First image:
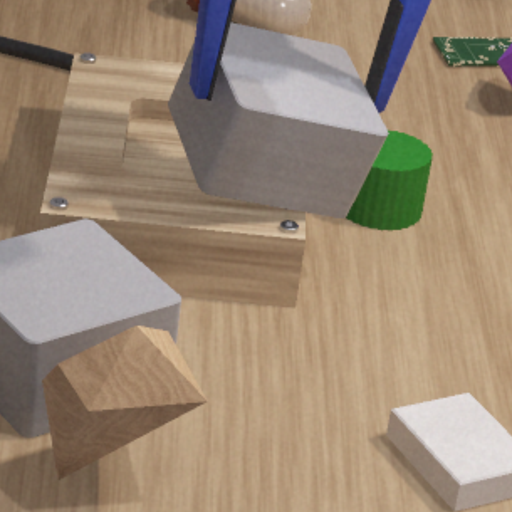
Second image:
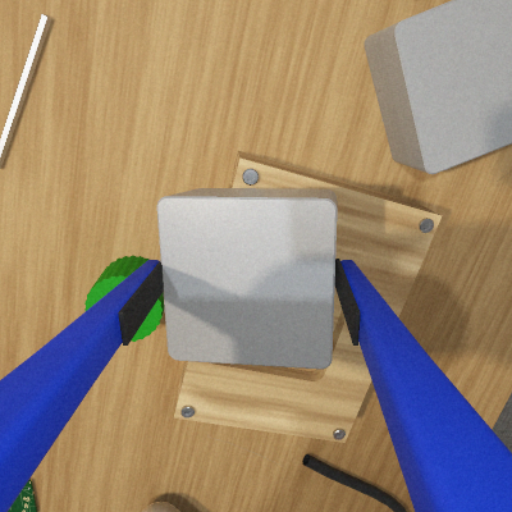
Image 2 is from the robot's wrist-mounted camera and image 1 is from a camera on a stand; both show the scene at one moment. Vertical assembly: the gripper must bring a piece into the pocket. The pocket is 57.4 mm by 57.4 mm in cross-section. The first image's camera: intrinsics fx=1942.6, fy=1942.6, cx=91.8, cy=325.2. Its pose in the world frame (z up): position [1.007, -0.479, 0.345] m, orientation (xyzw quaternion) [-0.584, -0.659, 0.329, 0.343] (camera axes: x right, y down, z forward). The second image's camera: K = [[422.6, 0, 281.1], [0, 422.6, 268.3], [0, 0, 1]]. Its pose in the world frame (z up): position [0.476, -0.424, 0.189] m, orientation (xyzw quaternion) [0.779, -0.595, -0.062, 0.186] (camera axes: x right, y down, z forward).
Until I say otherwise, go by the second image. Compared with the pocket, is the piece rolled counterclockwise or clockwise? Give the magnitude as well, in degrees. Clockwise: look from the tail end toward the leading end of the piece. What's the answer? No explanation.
17 degrees counterclockwise
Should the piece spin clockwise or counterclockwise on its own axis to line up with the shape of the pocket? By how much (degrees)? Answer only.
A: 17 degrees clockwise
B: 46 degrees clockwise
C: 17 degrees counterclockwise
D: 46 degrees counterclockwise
A
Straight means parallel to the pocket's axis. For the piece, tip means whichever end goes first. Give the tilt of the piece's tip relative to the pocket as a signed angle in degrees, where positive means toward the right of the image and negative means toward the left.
+12°
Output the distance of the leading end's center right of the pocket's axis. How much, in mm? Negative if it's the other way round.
-0.6
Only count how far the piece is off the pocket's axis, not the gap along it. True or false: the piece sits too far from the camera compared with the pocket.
False
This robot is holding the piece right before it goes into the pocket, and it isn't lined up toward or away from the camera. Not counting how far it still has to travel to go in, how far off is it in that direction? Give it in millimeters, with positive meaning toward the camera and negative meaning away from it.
+32.1 mm
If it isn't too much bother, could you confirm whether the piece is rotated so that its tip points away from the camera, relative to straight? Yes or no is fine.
Yes
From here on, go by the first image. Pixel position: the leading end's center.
[255, 160]
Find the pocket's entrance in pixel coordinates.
[207, 141]
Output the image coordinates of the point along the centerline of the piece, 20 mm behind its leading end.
[277, 111]
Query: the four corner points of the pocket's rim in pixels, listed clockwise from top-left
[131, 97], [288, 112], [288, 189], [120, 172]
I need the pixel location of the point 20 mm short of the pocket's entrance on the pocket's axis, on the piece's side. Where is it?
[212, 90]
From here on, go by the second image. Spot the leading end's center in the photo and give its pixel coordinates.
[264, 259]
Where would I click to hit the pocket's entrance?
[280, 318]
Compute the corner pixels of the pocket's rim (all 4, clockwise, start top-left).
[233, 242], [363, 273], [321, 383], [201, 361]
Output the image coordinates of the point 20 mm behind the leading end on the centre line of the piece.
[254, 273]
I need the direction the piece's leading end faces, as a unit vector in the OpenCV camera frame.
[0.12, -0.26, 0.96]
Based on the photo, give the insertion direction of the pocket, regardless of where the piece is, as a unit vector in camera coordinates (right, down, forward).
[-0.13, -0.36, 0.92]
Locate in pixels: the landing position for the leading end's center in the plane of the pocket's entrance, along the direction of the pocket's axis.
[262, 251]
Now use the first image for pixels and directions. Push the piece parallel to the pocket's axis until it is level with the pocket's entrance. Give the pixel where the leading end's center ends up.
[252, 184]
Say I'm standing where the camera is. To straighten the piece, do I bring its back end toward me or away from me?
Away
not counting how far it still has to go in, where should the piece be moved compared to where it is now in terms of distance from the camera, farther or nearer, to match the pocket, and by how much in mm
farther, 27.2 mm
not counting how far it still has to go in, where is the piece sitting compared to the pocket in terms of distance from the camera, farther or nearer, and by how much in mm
nearer, 27.2 mm
